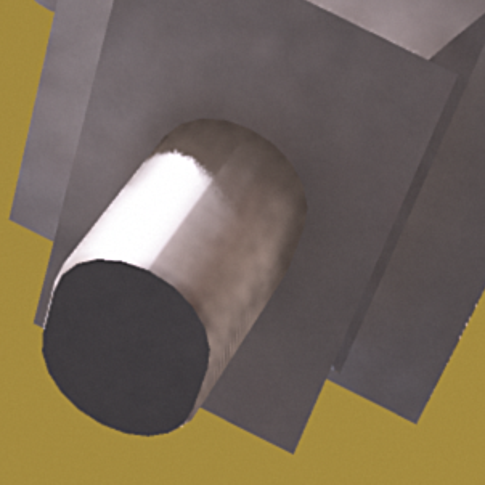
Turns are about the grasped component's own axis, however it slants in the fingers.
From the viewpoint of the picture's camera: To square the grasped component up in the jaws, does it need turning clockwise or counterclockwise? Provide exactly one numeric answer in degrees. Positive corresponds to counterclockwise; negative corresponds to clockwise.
-7

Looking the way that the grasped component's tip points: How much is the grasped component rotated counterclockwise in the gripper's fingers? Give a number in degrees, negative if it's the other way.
-7

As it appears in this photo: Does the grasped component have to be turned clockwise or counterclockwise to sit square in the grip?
clockwise

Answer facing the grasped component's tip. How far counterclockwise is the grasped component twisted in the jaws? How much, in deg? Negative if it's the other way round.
7
